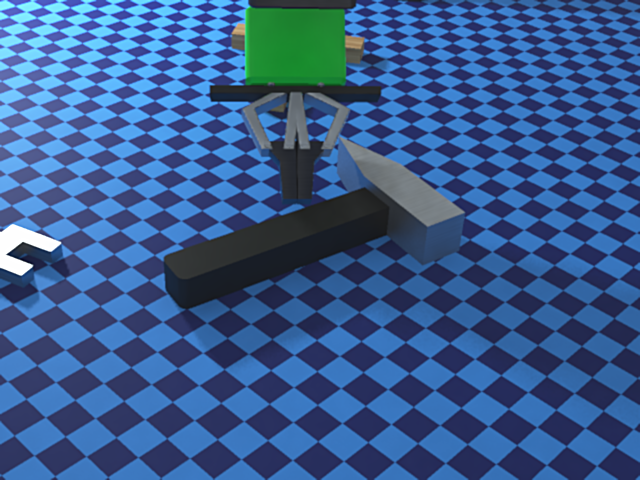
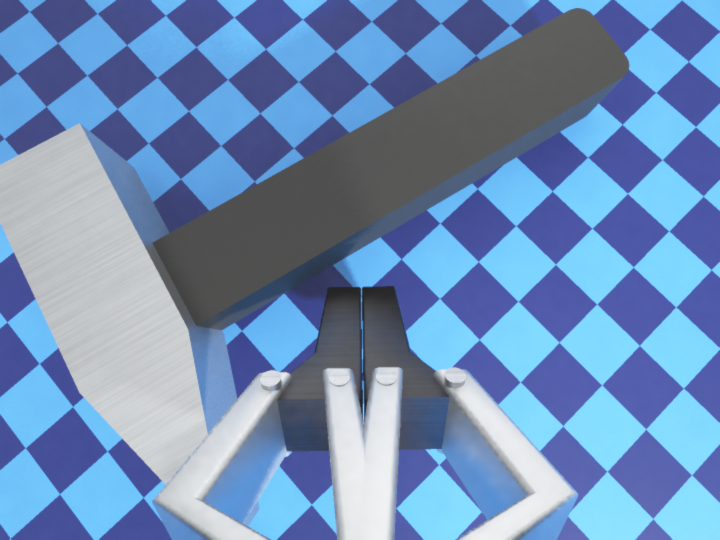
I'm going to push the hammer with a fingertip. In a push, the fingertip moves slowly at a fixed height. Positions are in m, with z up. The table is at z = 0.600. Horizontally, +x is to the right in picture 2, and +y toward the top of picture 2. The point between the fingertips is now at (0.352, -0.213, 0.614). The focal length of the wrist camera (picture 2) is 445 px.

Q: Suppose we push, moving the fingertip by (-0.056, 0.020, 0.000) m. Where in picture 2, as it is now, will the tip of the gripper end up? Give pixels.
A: (181, 247)

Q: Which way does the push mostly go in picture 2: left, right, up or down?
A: left

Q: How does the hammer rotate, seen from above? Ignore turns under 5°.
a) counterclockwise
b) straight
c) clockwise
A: a

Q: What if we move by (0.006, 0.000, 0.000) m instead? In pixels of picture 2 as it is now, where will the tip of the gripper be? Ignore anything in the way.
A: (380, 311)
